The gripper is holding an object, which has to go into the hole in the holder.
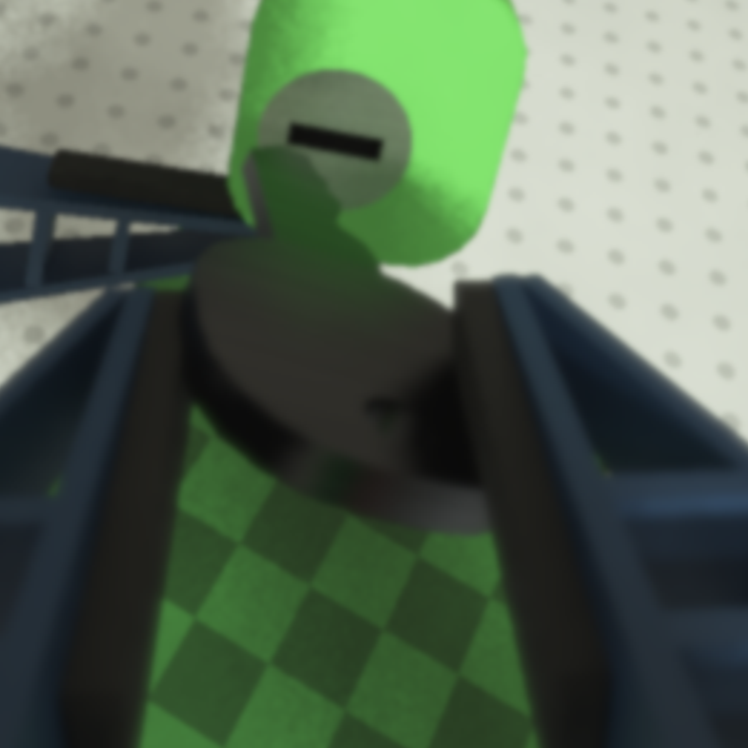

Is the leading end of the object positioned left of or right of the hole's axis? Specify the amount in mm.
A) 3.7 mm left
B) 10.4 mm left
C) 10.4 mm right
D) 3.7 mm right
A

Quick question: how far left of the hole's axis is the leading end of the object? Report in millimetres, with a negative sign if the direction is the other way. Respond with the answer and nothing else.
+3.7

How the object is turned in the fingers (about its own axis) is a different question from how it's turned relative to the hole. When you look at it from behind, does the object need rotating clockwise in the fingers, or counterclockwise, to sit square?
counterclockwise

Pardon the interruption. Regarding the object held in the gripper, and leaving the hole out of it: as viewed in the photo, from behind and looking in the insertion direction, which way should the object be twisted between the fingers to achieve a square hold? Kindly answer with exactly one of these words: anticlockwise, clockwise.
anticlockwise

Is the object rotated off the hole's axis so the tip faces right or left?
Left

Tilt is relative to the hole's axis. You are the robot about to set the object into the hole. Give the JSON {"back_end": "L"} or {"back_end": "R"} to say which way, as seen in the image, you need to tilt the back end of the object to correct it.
{"back_end": "L"}

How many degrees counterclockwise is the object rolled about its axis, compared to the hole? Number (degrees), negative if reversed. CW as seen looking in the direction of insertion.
-14

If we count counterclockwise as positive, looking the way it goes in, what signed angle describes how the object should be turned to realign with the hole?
14°

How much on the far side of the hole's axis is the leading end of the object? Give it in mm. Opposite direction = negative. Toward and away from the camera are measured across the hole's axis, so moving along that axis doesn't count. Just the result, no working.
-3.0

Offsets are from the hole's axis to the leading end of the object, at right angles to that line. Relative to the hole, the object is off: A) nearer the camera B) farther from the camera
A

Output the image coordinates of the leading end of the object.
(289, 159)

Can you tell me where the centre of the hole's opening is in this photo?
(335, 141)

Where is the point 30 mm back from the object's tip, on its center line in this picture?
(366, 382)

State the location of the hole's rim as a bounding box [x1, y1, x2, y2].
[285, 120, 384, 162]

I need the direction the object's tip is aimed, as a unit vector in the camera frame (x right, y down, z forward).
[-0.19, -0.40, 0.90]

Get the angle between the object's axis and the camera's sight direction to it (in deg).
26°

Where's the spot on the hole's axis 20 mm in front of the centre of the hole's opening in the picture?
(322, 248)

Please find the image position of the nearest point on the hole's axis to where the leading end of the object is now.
(327, 200)

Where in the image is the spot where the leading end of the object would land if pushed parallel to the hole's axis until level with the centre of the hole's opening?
(300, 104)
